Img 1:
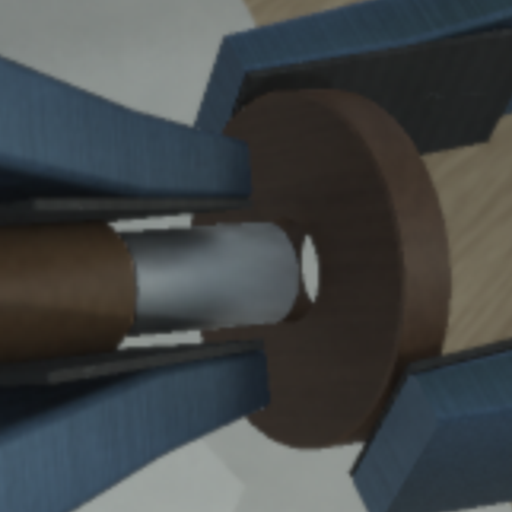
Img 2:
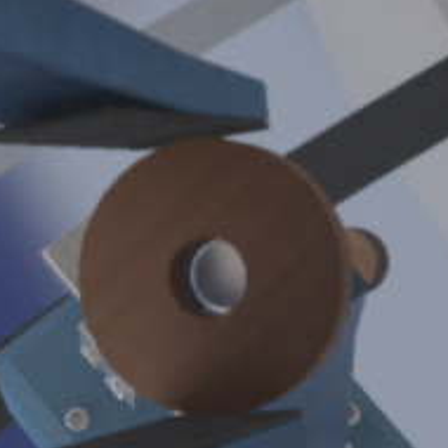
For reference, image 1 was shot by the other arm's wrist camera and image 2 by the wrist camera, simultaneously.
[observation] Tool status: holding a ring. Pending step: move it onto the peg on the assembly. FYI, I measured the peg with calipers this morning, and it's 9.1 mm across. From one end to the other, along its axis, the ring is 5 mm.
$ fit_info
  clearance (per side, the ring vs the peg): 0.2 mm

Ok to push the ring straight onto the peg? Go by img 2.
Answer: Yes. It's lined up and straight, so slide it straight on.
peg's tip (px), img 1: (272, 271)
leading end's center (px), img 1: (286, 270)
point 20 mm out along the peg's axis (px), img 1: (441, 257)
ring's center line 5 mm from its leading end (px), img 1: (330, 266)
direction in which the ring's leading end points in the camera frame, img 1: [-0.84, 0.05, -0.54]
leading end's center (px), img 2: (220, 275)
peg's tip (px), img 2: (224, 275)
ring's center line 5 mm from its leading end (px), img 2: (207, 277)
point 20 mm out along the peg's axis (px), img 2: (168, 281)
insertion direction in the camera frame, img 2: [0.31, 0.00, 0.95]
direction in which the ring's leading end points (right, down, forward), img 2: [0.31, -0.01, 0.95]
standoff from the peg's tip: 0.001 m
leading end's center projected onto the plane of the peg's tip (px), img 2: (224, 275)
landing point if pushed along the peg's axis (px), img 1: (273, 271)
